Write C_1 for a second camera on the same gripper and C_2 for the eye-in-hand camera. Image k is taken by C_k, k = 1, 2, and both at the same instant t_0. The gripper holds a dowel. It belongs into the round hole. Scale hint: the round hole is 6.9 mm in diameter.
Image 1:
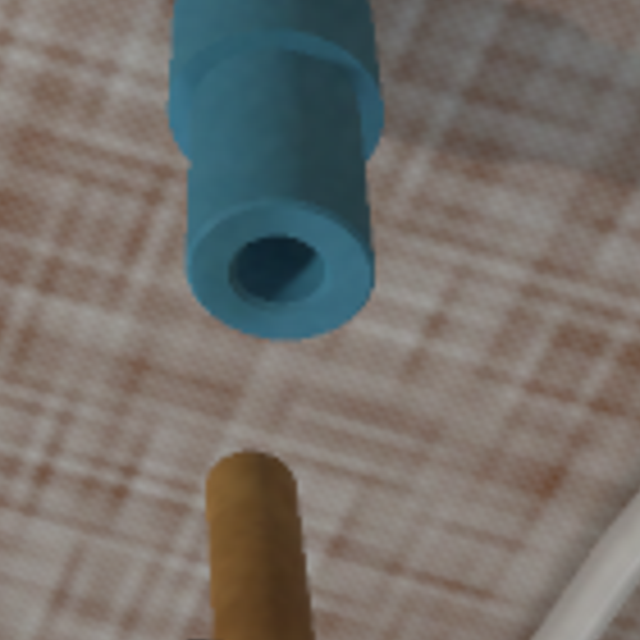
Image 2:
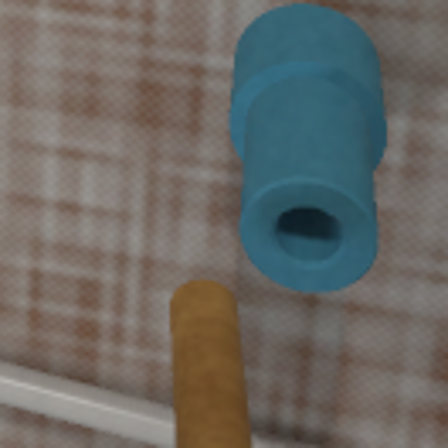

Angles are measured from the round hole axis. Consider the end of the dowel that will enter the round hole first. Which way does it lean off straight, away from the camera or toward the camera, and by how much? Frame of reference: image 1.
Away from the camera, 7°

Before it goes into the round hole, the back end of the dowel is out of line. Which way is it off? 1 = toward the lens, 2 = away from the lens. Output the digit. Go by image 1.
1

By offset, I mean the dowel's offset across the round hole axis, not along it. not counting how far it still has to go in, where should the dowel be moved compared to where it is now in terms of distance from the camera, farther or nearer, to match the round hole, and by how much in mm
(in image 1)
nearer, 10 mm

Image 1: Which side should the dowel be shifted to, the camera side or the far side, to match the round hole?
The camera side, 10 mm.
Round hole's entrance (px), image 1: x=279, y=275
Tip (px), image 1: x=250, y=487
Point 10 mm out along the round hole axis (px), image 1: x=283, y=385
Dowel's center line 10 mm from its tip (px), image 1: x=261, y=608
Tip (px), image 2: x=203, y=307
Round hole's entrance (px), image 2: x=308, y=238
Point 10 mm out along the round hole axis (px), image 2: x=309, y=313
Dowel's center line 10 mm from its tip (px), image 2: x=210, y=397
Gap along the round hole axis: 10 mm
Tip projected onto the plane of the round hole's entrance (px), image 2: x=210, y=229
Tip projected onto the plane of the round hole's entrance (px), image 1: x=249, y=368

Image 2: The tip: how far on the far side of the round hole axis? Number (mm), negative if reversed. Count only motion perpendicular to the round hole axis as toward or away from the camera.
0
